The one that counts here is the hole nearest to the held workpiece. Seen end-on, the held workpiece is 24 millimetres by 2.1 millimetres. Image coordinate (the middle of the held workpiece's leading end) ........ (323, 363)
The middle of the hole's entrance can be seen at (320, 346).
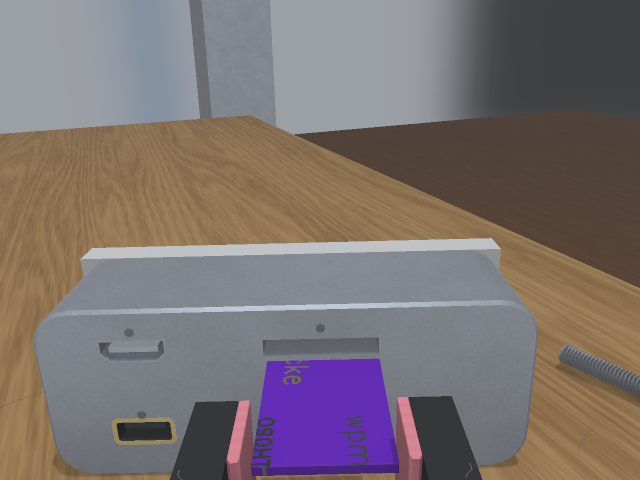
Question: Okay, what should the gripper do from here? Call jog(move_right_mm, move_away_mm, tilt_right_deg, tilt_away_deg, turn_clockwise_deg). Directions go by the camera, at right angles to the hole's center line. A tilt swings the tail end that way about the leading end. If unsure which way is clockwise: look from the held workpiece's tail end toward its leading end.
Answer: jog(-0.5, -0.5, 0, 0, 0)
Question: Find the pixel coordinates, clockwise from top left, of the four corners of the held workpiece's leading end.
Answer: (267, 360), (379, 358), (379, 366), (267, 369)
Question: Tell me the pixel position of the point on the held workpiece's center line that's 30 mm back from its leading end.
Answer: (325, 461)
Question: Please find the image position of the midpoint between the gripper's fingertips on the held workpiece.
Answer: (324, 440)
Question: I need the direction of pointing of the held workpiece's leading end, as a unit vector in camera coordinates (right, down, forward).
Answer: [0.00, -0.34, 0.94]
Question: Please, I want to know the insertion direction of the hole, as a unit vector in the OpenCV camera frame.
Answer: [0.00, -0.34, 0.94]
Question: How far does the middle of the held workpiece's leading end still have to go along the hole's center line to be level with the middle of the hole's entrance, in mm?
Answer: 6.2 mm
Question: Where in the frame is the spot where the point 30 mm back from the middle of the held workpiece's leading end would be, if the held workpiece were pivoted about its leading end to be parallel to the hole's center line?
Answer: (324, 461)
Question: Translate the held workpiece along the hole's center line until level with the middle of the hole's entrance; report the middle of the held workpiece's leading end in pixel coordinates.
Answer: (323, 348)
